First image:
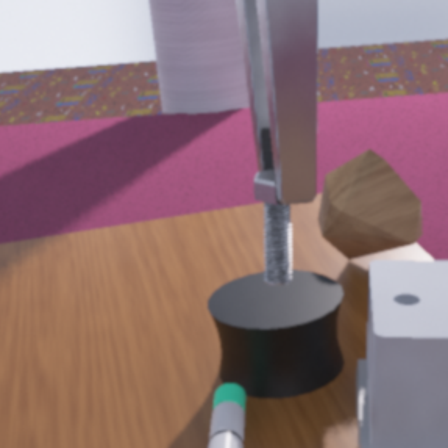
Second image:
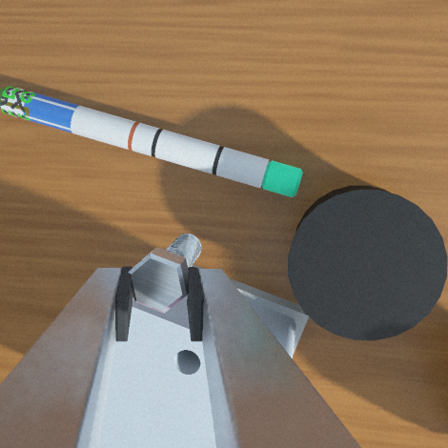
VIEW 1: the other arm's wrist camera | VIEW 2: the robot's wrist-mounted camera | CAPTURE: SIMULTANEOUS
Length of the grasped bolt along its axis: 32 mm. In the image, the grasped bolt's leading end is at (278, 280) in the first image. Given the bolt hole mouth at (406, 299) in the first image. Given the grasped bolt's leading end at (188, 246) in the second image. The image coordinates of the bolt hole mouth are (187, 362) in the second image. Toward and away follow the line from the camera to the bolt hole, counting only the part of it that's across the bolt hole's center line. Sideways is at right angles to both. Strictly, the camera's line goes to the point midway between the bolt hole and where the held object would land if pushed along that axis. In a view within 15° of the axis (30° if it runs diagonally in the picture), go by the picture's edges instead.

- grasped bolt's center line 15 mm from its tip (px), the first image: (277, 232)
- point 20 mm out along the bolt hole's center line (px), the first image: (409, 239)
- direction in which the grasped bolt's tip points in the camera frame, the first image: [-0.01, 0.94, 0.35]
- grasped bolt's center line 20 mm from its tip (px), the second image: (170, 268)
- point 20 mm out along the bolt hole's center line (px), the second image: (171, 394)
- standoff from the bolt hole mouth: 10.3 mm
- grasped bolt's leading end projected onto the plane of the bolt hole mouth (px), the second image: (195, 237)
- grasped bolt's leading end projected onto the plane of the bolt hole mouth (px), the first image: (278, 312)

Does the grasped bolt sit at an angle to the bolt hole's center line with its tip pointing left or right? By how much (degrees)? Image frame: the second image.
0.0 deg

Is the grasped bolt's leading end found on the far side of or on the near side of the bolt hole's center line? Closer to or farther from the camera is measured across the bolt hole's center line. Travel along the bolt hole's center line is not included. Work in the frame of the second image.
near side

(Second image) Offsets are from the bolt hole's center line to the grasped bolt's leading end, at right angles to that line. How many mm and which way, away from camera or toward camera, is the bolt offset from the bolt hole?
36.3 mm toward the camera.
